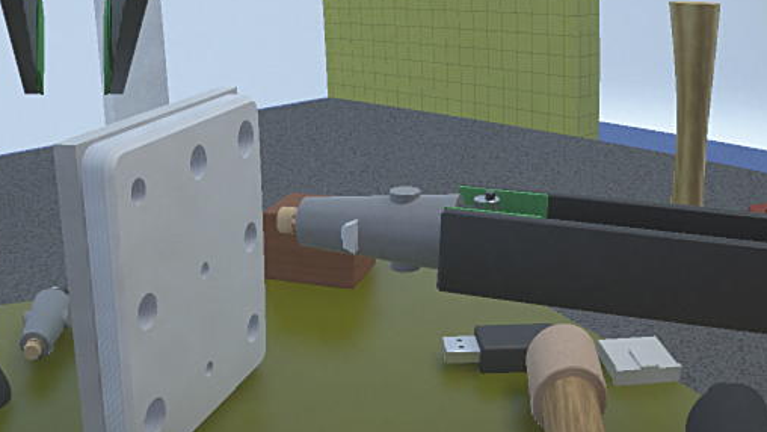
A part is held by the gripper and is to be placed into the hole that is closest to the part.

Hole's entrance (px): x=138, y=191
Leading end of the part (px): x=281, y=219
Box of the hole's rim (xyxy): [131, 177, 145, 205]
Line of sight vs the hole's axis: 58°
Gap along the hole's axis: 35.6 mm
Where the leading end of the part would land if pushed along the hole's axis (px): x=148, y=207
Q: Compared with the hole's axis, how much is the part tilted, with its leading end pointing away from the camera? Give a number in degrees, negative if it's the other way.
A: 1
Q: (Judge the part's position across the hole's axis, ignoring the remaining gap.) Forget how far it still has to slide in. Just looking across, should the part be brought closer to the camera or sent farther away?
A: closer
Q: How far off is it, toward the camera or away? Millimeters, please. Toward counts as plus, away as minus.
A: -5.3 mm
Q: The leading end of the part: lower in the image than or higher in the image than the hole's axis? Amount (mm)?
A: Lower, 3.7 mm
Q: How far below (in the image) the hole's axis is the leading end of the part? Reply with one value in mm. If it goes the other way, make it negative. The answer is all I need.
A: 3.7
